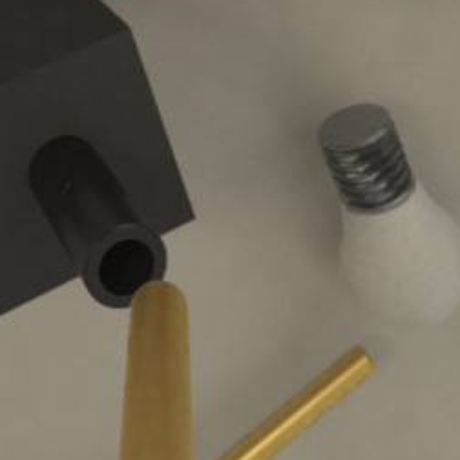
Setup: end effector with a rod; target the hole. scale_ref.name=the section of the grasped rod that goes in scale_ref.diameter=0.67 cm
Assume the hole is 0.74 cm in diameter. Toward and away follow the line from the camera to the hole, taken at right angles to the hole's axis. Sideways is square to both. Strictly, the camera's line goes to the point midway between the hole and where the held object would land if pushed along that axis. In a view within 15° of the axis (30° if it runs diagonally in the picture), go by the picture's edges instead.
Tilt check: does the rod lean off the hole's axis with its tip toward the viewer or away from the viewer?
Away

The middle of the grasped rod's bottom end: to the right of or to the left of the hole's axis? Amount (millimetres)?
Right, 0.7 mm

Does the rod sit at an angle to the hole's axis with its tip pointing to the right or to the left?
Right

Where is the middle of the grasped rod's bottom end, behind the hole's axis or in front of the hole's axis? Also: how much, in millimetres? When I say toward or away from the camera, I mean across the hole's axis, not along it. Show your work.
Tip at (159, 306), hole at (126, 267)
Gap along the axis ≈ 11.8 mm
Pushed straight in, it lands at (128, 259)
Its miss has a component of 5.7 px toward the viewer
Scale that way ≈ 7.14 px/mm
Offset = 5.7 / 7.14 = 0.8 mm
Answer: In front, 0.8 mm

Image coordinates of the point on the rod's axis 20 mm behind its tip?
(157, 389)

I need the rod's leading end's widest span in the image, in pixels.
44 px

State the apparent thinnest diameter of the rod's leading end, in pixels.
43 px

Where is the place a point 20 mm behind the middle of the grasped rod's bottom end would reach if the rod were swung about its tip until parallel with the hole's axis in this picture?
(224, 405)
